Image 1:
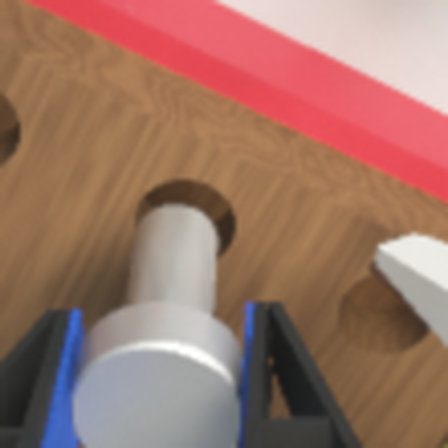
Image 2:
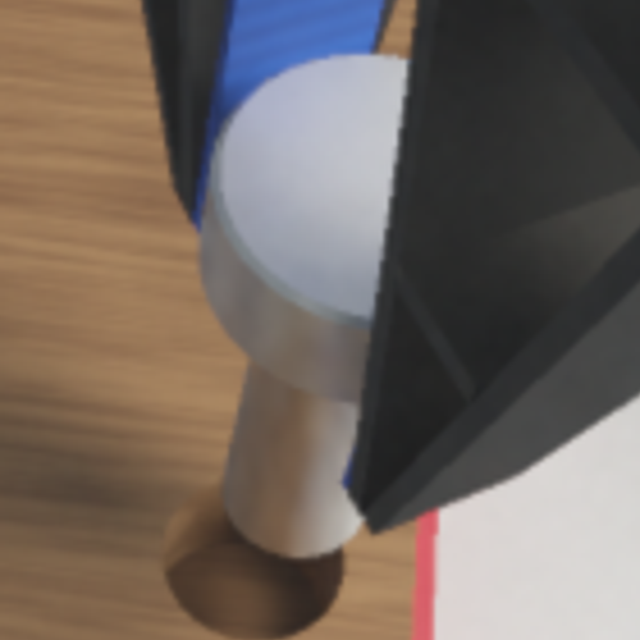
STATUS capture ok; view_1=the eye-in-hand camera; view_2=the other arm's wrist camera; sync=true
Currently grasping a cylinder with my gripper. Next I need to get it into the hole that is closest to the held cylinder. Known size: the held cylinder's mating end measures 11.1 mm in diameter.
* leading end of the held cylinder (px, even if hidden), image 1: (176, 238)
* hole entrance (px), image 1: (185, 224)
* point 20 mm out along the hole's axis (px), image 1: (176, 303)
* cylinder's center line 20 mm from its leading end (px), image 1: (167, 321)
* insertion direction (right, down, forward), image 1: [0.02, -0.60, 0.80]
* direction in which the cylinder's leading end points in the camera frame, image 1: [0.02, -0.60, 0.80]
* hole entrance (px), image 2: (253, 558)
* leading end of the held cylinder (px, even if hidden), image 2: (293, 494)
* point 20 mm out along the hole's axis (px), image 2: (287, 430)
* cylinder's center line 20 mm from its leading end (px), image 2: (334, 355)
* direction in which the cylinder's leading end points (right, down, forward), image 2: [-0.09, 0.55, 0.83]
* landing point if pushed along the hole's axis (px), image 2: (280, 542)
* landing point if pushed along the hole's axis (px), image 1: (180, 208)

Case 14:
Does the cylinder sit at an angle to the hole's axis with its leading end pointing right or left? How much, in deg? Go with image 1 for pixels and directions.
0°

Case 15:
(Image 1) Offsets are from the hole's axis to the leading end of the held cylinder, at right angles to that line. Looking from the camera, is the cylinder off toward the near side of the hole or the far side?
Near side

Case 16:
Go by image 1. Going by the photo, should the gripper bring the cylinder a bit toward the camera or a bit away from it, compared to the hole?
A bit away from the camera, 2.4 mm.

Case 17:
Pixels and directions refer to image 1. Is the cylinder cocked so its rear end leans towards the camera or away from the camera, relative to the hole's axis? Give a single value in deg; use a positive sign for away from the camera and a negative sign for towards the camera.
0
